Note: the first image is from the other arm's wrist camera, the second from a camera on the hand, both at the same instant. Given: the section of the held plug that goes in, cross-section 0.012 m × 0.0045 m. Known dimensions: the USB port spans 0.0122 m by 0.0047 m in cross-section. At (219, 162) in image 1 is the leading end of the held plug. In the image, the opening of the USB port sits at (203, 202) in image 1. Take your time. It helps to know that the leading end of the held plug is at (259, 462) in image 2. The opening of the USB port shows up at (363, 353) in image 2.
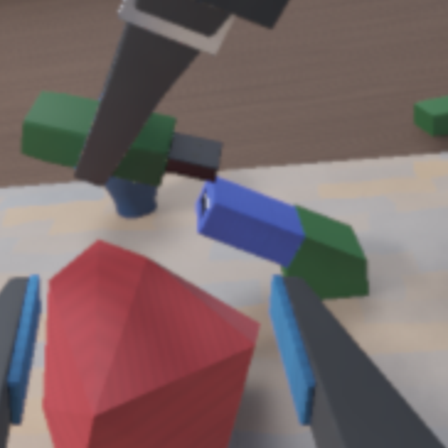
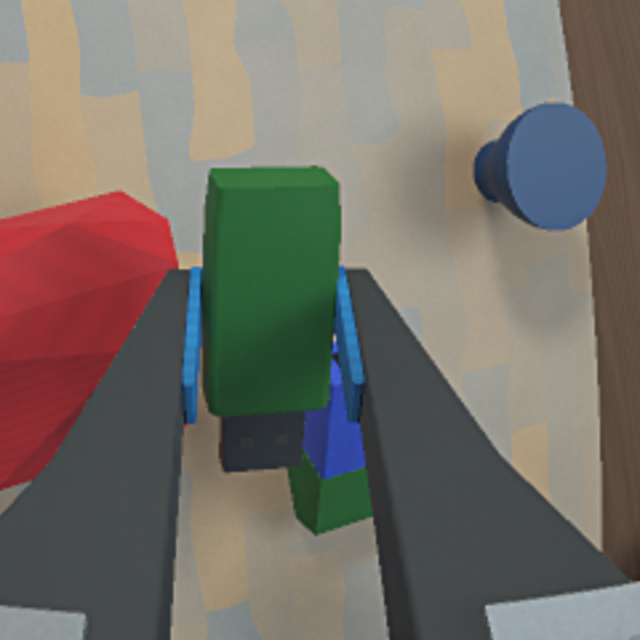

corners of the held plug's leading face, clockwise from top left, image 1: (223, 141), (219, 168), (215, 184), (219, 156)
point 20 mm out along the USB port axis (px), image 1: (139, 178)
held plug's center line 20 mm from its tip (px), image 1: (136, 144)
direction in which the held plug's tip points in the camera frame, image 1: [0.97, 0.21, -0.09]
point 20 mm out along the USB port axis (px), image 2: (373, 270)
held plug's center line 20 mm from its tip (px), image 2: (265, 349)
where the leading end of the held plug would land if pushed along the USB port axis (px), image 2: (258, 497)
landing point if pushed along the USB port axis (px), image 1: (253, 175)

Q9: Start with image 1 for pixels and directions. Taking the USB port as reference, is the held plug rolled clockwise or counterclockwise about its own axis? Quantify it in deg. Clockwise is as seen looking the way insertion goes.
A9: clockwise, 10 degrees

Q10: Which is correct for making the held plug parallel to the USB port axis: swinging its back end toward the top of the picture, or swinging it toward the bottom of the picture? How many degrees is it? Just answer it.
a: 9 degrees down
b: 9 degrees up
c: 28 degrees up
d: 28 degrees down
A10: b

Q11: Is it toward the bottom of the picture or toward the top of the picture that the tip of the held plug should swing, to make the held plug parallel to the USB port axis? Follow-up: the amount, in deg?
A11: down, 9 degrees

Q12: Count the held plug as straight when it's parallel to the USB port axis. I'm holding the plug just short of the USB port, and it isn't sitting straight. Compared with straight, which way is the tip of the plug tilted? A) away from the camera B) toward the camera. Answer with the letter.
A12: B

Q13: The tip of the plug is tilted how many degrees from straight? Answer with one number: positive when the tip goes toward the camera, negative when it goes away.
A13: +11°

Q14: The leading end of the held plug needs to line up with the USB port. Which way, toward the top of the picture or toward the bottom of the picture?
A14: down

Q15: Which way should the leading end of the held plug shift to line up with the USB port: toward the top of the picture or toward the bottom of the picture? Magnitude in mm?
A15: down, 11.2 mm

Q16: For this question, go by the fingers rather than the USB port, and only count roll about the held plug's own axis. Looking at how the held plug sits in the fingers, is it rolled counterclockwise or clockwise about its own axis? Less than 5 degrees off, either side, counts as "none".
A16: counterclockwise

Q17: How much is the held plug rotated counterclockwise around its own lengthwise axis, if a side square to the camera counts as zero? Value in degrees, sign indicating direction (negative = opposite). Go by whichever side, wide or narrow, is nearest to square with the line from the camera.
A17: -33

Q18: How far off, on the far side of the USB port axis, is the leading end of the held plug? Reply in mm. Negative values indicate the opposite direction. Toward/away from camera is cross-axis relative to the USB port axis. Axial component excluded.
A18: -39.3

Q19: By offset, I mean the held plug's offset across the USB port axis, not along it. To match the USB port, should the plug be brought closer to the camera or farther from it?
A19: Farther

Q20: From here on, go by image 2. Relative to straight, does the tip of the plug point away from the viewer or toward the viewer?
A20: toward
